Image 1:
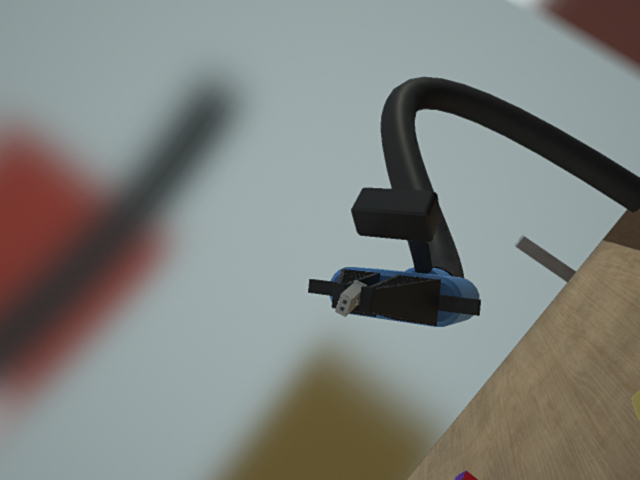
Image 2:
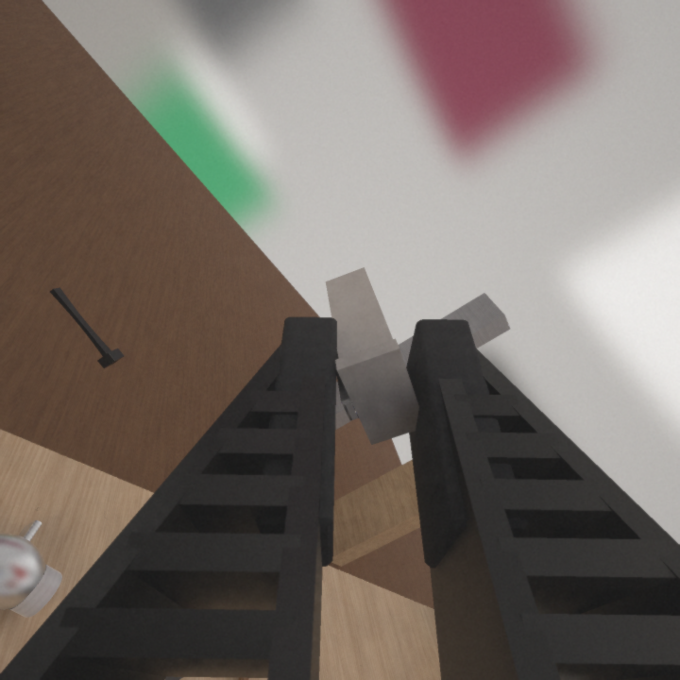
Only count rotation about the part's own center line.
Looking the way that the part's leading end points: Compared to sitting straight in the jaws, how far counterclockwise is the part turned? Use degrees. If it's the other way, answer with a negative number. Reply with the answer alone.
21
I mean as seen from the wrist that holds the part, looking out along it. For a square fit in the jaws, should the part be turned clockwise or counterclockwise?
Clockwise
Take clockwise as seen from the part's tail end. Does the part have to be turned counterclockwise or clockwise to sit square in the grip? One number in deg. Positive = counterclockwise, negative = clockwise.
-21
